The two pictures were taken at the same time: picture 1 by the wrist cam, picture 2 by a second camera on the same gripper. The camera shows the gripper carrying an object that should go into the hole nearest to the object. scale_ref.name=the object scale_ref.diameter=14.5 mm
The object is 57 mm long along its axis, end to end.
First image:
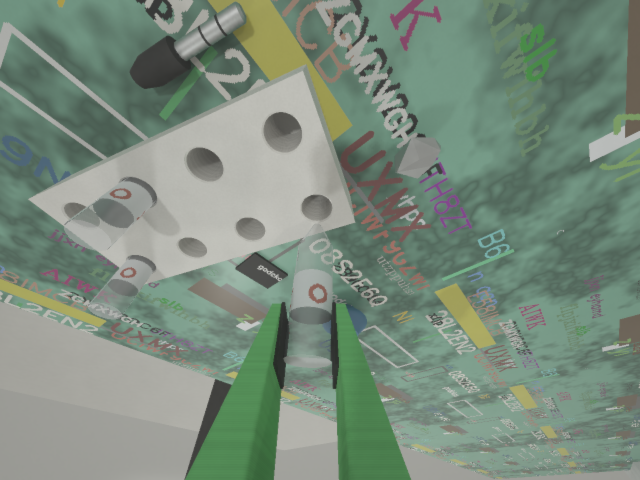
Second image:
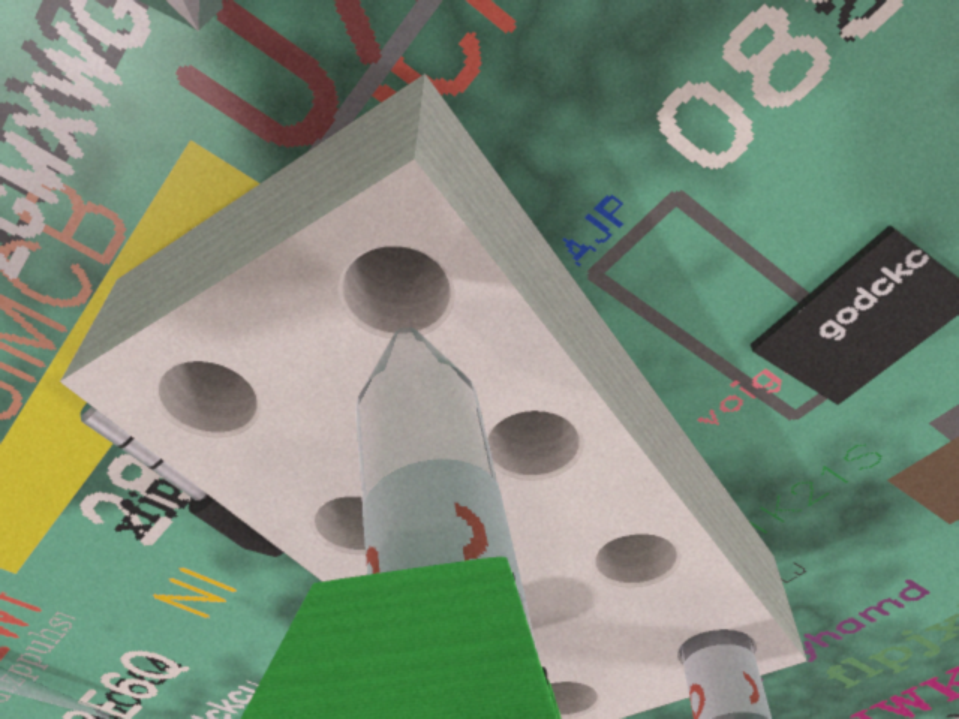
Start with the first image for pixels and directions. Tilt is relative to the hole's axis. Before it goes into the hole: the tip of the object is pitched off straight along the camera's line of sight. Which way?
Toward the lens
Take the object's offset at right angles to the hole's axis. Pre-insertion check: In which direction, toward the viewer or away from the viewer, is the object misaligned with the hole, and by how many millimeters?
Away from the viewer, 2.3 mm
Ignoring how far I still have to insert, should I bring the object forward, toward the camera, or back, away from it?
I should bring it forward.
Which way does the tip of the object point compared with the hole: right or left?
Right
